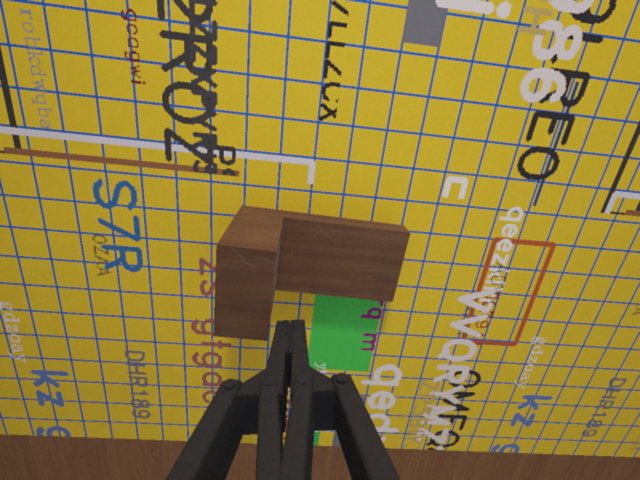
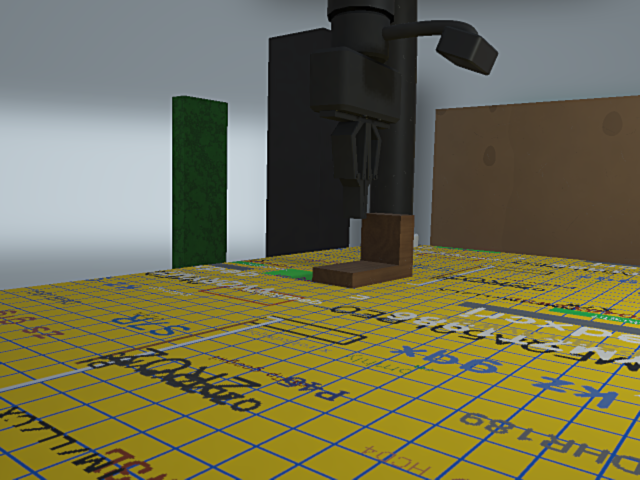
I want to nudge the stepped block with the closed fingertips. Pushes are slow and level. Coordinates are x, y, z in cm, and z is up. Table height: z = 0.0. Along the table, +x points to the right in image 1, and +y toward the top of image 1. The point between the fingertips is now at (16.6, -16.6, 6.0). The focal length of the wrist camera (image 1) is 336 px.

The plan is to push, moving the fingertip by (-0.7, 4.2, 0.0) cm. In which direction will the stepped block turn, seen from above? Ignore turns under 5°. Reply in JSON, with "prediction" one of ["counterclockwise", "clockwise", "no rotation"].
{"prediction": "no rotation"}
